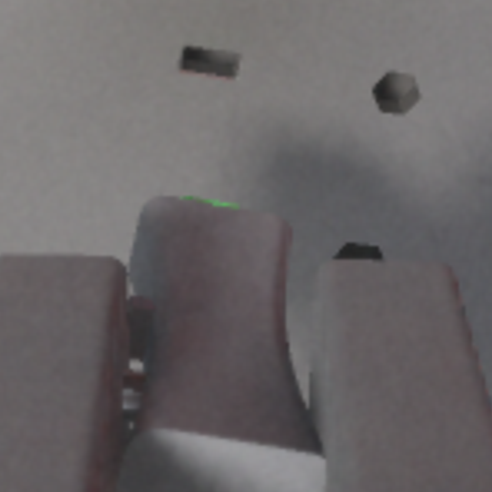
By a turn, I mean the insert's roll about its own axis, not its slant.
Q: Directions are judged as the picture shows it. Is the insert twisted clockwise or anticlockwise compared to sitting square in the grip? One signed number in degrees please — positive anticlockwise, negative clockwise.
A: -12
